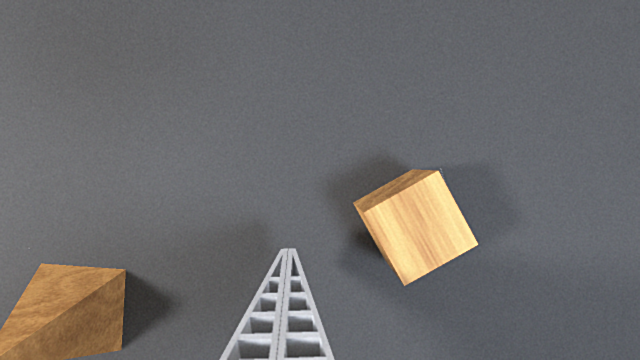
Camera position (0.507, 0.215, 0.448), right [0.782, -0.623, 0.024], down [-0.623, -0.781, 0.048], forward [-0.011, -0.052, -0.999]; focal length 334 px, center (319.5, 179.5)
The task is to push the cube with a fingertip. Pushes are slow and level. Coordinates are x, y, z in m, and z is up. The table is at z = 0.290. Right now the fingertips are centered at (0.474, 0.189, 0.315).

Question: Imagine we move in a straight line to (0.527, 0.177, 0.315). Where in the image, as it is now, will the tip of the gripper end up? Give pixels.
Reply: (409, 206)

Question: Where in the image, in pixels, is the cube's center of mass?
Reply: (408, 221)

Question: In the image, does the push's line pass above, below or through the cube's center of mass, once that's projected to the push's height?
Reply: Above it

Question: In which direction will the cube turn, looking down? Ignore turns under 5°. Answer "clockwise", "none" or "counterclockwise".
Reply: clockwise

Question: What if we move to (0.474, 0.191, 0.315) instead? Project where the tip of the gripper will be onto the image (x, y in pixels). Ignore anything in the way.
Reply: (286, 262)

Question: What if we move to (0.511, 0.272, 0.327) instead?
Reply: (219, 31)

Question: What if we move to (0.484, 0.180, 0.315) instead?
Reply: (321, 267)
